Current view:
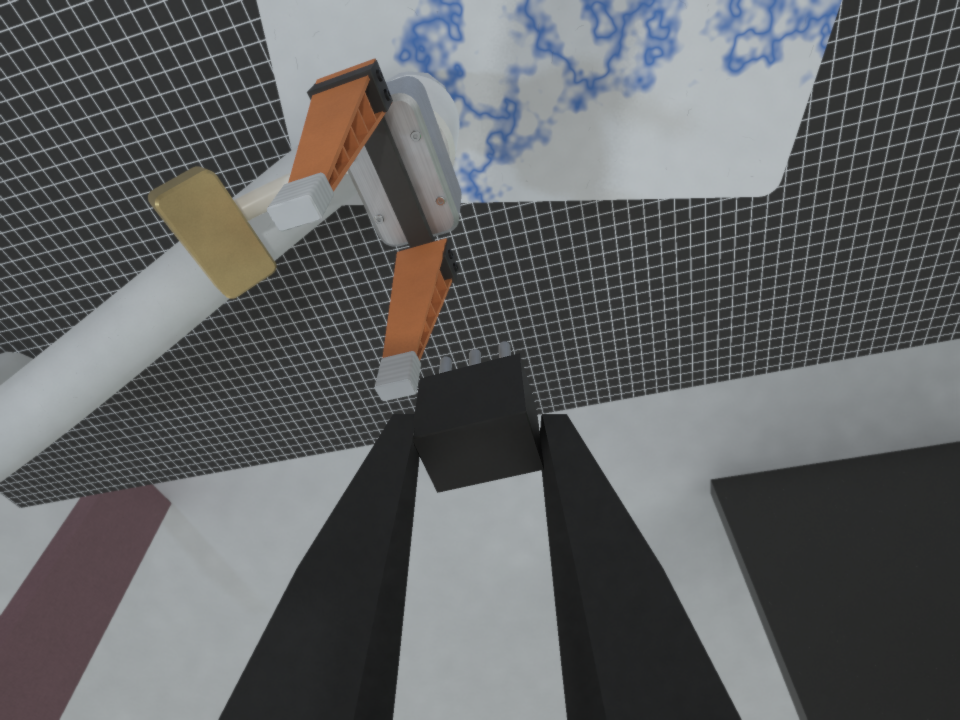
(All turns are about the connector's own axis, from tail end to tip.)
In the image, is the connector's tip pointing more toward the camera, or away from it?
Away

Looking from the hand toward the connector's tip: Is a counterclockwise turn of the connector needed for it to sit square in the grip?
No

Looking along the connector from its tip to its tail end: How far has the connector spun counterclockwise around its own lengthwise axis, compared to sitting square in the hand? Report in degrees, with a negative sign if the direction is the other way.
-17

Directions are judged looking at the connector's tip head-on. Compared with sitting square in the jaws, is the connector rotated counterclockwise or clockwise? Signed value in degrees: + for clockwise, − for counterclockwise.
17
